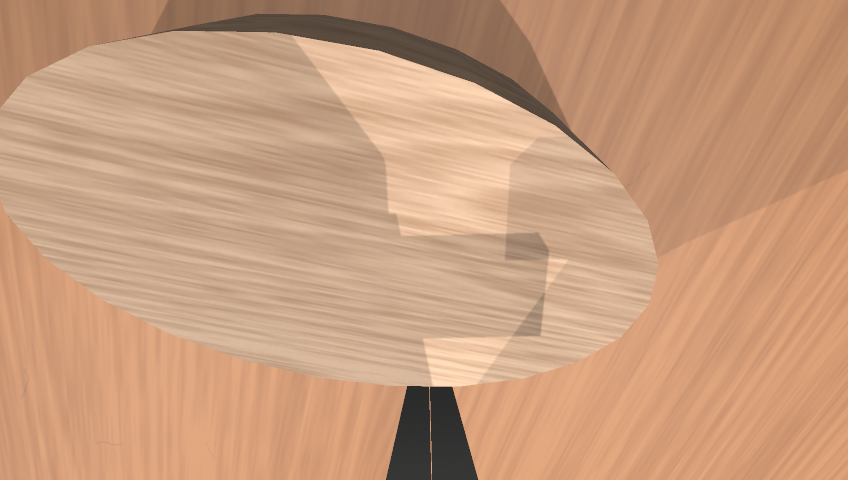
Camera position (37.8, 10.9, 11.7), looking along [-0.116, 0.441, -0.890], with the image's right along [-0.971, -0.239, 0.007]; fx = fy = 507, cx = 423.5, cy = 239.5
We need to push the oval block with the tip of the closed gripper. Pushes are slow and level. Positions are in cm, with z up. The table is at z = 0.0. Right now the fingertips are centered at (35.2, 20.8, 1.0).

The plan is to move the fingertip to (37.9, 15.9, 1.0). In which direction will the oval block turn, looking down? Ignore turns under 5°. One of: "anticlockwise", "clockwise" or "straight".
straight

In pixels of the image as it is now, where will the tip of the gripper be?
(365, 214)

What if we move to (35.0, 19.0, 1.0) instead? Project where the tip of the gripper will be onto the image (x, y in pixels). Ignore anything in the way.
(453, 340)
